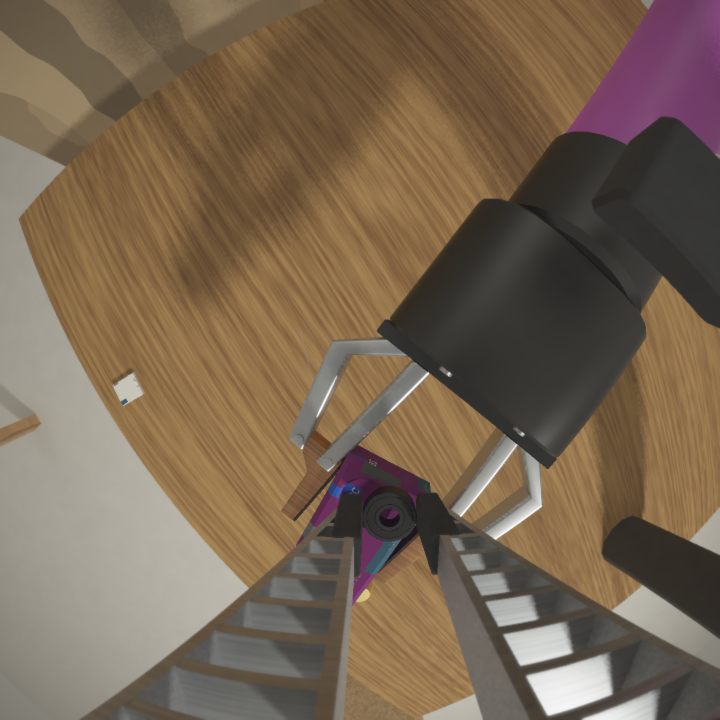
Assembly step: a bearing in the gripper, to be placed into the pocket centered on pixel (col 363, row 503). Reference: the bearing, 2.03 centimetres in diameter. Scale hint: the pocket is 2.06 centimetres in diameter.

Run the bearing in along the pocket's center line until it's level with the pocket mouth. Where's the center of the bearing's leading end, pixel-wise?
(389, 506)

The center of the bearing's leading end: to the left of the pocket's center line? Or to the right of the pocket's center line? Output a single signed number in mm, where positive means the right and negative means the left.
10.5

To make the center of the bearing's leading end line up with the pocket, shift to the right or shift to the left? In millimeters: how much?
Left, 10.5 mm

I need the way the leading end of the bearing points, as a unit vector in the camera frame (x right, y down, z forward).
[0.06, 0.05, 1.00]

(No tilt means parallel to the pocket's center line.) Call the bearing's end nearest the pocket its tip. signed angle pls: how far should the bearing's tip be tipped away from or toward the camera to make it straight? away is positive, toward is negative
-7.2°

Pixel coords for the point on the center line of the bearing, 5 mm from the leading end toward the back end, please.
(389, 514)

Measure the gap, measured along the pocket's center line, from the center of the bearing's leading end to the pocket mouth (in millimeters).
3.7 mm
